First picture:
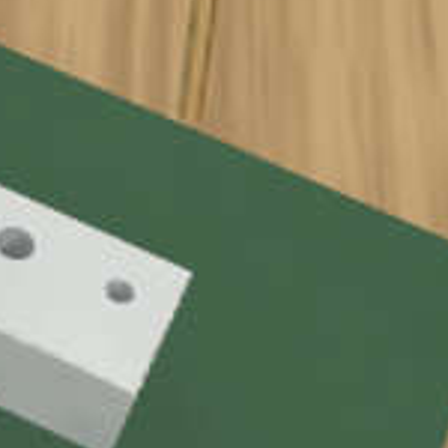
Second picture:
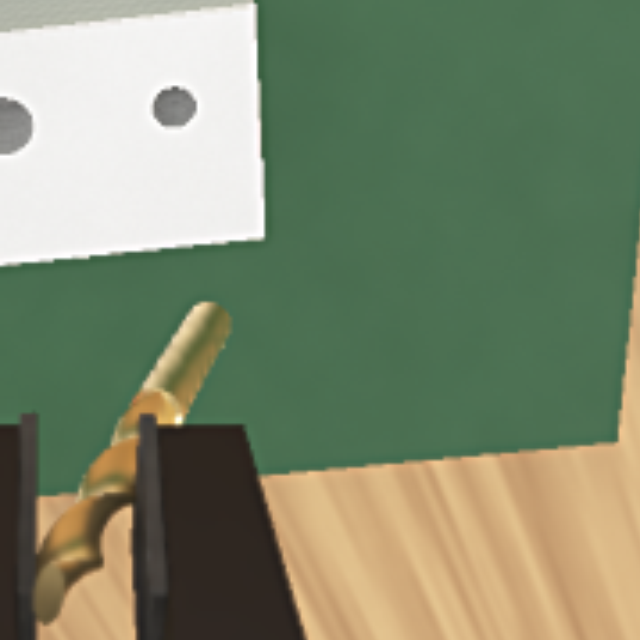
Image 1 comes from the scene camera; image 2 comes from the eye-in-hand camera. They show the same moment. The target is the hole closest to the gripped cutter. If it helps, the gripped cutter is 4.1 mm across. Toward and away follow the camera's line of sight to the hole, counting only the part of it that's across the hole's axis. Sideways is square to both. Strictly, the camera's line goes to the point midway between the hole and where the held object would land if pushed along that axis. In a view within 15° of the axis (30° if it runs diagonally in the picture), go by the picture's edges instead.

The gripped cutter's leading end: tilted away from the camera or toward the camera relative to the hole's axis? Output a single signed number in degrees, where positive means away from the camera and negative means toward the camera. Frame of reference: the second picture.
+18
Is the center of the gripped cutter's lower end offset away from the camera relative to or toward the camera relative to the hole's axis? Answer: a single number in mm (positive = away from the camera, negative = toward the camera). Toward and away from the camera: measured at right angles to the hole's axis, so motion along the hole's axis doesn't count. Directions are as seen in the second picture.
+0.1
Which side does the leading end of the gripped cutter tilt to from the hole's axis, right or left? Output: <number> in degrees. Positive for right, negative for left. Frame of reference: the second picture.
+12
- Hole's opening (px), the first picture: (120, 291)
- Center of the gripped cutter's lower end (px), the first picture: (189, 118)
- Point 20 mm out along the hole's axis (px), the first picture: (148, 220)
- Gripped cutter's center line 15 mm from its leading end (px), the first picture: (200, 32)
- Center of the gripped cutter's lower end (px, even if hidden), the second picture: (209, 322)
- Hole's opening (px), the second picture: (174, 107)
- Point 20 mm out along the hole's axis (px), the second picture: (187, 188)
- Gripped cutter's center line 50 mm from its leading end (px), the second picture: (73, 553)
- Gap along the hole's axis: 46.2 mm
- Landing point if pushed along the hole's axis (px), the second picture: (173, 108)
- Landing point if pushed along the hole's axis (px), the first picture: (119, 291)
